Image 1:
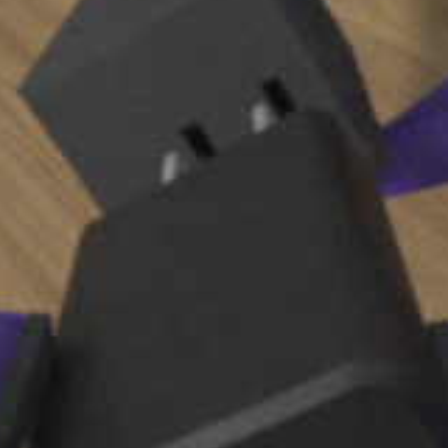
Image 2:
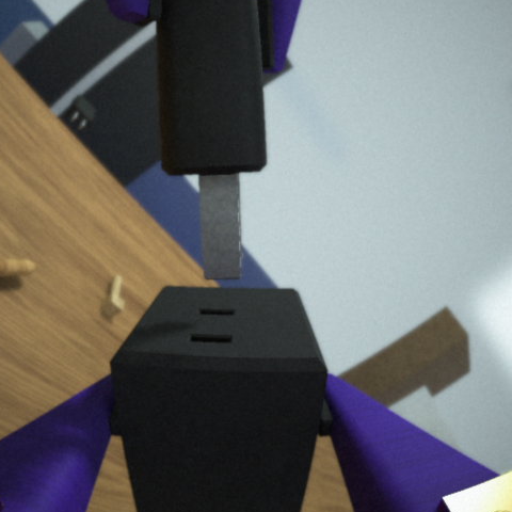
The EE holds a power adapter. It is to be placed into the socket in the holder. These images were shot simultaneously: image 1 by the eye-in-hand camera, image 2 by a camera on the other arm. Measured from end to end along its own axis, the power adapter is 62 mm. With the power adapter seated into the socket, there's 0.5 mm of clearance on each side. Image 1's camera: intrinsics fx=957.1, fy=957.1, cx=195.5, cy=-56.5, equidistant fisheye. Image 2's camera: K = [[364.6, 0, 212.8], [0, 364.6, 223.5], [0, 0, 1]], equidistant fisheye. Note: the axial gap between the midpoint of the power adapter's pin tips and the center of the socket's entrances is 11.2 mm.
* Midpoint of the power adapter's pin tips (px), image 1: (227, 149)
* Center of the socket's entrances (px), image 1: (242, 126)
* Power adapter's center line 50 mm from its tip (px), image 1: (232, 413)
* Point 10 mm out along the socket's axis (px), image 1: (241, 155)
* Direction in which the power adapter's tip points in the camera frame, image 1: [0.02, -0.22, 0.97]
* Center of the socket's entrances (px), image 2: (213, 324)
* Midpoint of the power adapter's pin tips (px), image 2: (225, 268)
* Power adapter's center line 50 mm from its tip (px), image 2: (212, 7)
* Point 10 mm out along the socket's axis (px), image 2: (213, 275)
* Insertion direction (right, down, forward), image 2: [0.00, 0.99, 0.15]
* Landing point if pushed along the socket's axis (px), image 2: (224, 322)
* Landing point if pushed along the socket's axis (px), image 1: (229, 116)

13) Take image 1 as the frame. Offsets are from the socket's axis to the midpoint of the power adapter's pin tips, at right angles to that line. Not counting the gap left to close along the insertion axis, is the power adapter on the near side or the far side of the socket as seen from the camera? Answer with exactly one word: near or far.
near

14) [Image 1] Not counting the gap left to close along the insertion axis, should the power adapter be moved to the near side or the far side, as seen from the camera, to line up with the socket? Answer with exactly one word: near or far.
far

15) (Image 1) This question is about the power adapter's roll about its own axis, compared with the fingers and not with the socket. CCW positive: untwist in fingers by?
-32°

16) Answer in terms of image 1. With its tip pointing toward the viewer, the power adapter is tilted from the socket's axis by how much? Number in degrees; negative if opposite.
2

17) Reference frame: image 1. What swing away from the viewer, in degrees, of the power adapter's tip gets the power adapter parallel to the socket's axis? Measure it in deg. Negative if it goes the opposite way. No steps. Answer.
2

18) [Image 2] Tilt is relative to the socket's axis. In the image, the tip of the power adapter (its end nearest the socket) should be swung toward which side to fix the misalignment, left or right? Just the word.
left
